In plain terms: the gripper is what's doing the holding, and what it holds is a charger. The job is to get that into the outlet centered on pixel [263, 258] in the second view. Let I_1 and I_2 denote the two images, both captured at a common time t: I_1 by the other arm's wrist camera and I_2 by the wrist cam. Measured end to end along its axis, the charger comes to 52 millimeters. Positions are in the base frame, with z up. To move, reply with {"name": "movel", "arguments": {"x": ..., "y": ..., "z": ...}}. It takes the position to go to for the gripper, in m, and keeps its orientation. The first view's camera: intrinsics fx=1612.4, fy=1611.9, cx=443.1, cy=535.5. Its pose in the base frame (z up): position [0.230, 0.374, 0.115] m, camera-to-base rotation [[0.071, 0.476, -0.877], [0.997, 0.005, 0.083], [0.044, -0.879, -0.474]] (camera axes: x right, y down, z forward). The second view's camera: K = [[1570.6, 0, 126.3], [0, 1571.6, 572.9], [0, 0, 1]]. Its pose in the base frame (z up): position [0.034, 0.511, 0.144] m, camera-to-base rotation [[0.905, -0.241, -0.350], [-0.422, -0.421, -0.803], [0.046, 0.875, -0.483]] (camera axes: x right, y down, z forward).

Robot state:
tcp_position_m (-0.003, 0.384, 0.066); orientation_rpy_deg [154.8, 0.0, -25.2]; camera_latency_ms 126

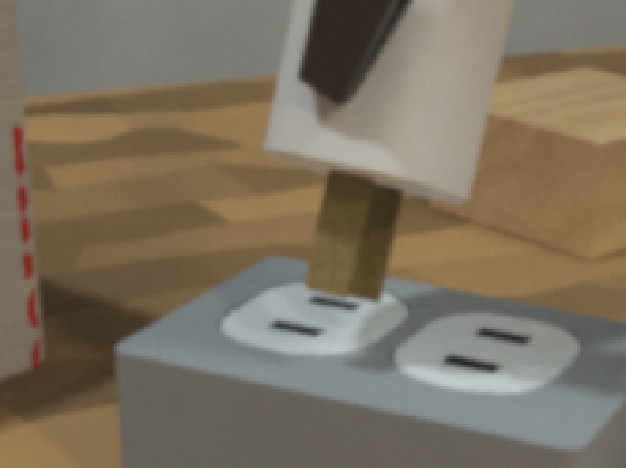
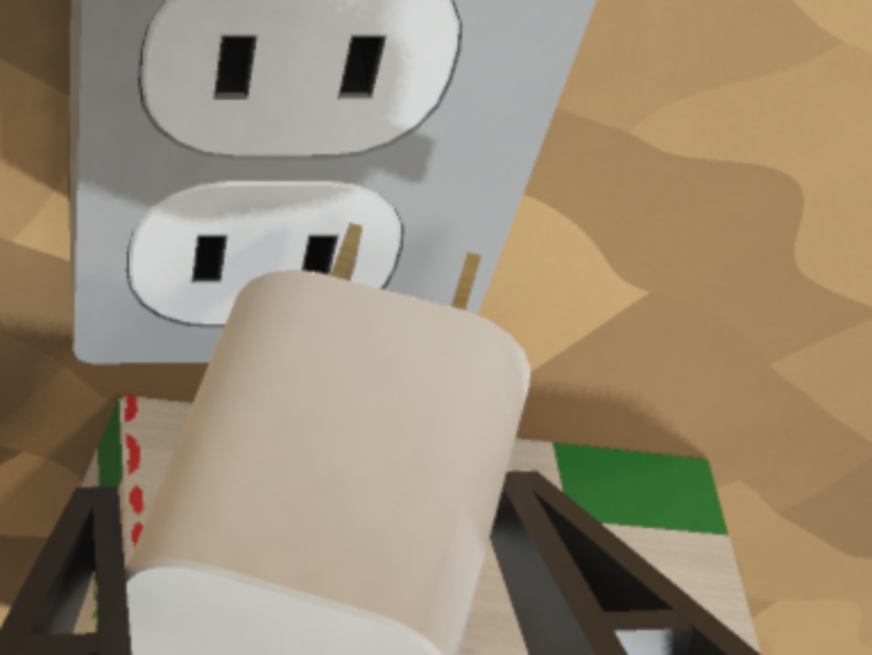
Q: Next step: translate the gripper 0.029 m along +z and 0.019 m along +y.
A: {"name": "movel", "arguments": {"x": -0.003, "y": 0.403, "z": 0.095}}

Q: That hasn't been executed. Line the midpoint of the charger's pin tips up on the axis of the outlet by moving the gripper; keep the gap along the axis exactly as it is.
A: {"name": "movel", "arguments": {"x": -0.020, "y": 0.380, "z": 0.066}}
